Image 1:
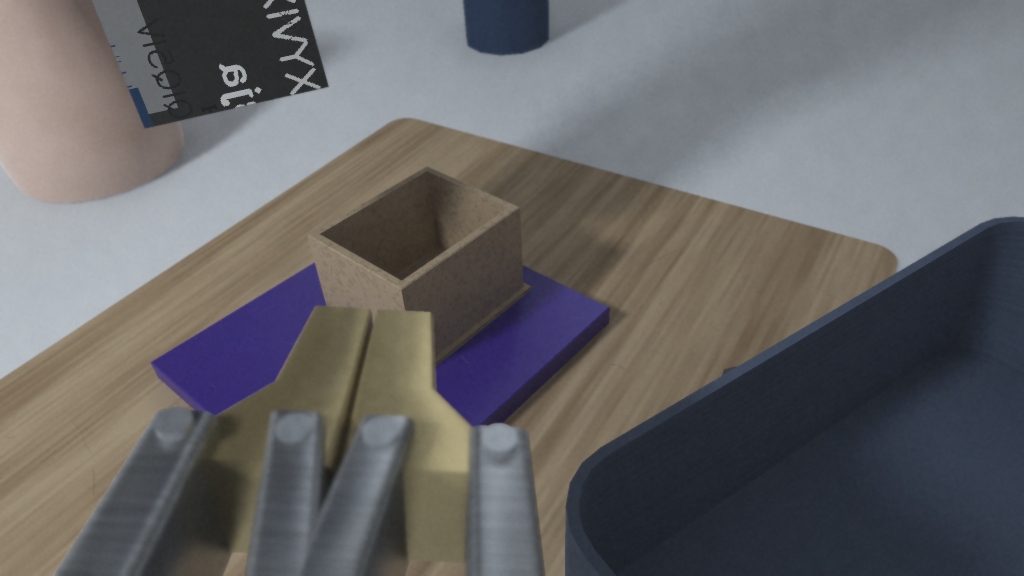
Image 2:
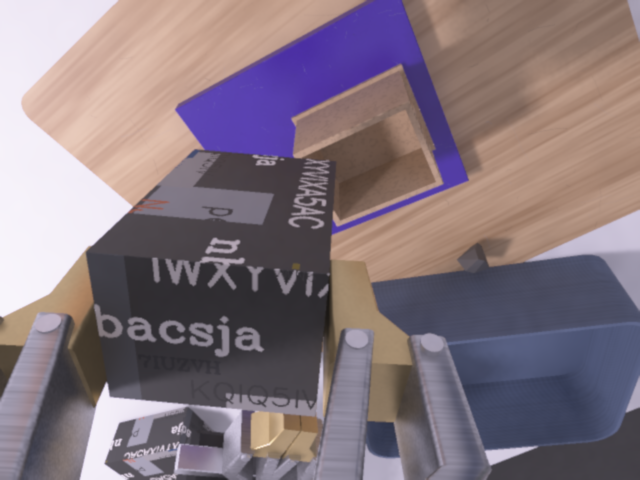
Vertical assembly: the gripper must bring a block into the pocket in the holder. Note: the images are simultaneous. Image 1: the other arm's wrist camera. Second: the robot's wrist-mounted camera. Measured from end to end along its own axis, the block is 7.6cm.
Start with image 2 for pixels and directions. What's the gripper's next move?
Tilt the block's rear end 2° right and 13° away from the camera, pivoting on its tip. Twist it 31° counterclockwise, as seen from its rear end. Move the block 4.2 cm right and 1.3 cm away from the camera. Then guide it straight in.
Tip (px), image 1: (240, 93)
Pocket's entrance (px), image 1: (415, 220)
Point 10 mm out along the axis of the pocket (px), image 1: (411, 195)
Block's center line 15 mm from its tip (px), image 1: (222, 40)
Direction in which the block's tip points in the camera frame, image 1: [0.16, 0.86, 0.48]
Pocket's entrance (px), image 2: (370, 169)
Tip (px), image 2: (264, 207)
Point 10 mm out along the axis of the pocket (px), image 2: (371, 181)
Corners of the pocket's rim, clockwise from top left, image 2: (301, 157), (405, 109), (436, 181), (340, 220)
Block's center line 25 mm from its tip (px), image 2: (251, 238)
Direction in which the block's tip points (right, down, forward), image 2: [0.05, -0.44, 0.90]
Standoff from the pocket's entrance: 4.9 cm
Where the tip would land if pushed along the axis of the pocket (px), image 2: (275, 143)
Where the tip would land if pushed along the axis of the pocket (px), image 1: (282, 231)
